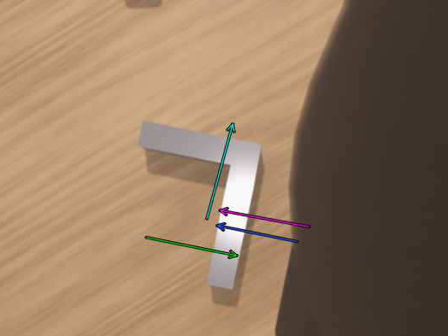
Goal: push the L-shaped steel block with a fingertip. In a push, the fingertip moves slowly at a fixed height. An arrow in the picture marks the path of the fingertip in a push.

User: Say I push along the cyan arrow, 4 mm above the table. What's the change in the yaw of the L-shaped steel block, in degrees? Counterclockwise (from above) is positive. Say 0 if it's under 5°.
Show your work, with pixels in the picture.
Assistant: The push goes from [206, 218] to [232, 124].
In the picture, it goes mostly up.
The center of mass is at [216, 186].
The push's line passes through the center of mass.
Pushing up, through the center of mass, slides it with almost no turn.
Answer: 0
